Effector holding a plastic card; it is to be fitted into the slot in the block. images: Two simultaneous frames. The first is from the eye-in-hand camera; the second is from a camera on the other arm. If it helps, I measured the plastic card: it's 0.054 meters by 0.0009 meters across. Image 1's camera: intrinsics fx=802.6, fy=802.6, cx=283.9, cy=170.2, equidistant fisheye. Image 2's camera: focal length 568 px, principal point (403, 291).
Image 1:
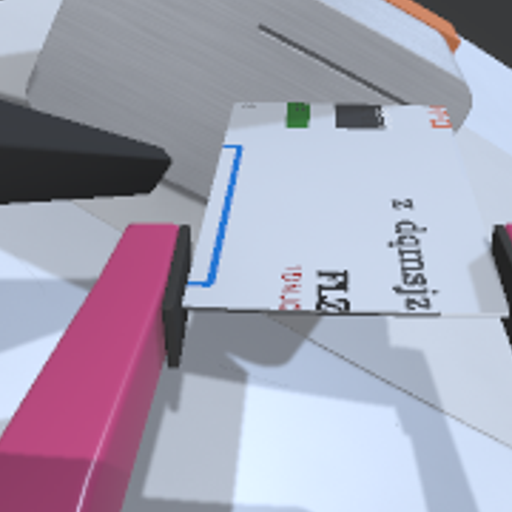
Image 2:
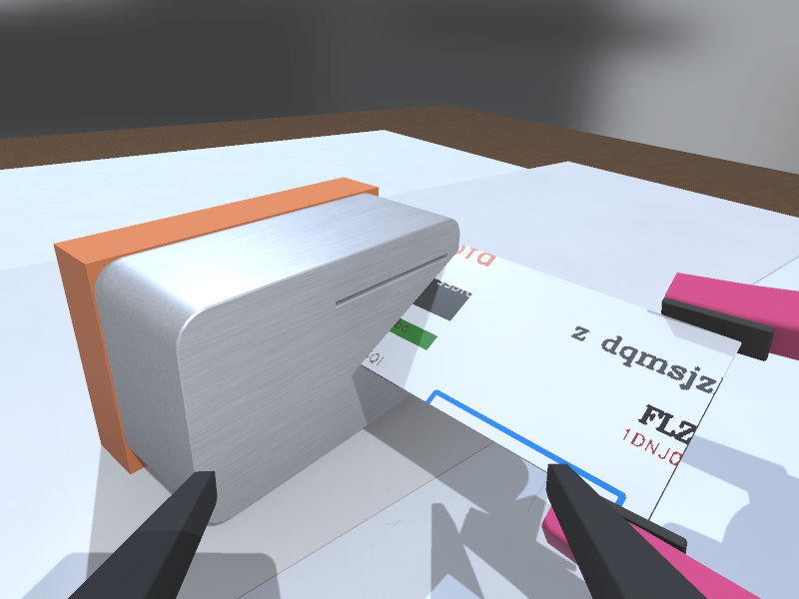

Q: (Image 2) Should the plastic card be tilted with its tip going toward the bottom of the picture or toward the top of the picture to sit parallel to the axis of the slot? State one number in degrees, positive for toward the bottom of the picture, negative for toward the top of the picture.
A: 1
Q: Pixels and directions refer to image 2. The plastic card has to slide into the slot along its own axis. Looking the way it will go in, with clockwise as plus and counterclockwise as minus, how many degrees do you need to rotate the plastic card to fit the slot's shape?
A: +29°
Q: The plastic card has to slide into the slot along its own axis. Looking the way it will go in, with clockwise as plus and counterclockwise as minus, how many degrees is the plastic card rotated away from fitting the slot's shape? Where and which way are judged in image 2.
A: -29°
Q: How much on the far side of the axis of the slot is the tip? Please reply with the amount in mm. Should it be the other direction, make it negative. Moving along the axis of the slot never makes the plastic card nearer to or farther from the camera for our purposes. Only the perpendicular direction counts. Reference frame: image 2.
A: 3.0
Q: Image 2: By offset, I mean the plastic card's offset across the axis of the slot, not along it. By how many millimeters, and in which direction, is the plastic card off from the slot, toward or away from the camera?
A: 3.0 mm away from the camera
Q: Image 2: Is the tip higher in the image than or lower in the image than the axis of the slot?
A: Lower
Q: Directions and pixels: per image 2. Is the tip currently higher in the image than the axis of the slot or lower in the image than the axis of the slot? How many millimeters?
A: Lower, 5.1 mm
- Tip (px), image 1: (340, 105)
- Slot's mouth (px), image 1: (350, 75)
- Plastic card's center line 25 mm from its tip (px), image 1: (341, 148)
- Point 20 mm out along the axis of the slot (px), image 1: (355, 106)
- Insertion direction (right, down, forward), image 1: [0.02, -0.47, 0.88]
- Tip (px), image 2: (414, 301)
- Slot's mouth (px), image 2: (398, 277)
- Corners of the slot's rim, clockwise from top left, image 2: (338, 301), (446, 254), (446, 257), (338, 306)
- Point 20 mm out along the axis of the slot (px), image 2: (448, 297)
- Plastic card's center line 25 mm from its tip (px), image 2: (479, 330)
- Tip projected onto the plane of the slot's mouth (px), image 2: (397, 294)
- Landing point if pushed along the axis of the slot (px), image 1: (338, 93)
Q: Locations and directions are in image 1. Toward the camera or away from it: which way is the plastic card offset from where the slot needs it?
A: Away
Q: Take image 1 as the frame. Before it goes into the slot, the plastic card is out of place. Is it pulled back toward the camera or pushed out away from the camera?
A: Pushed out
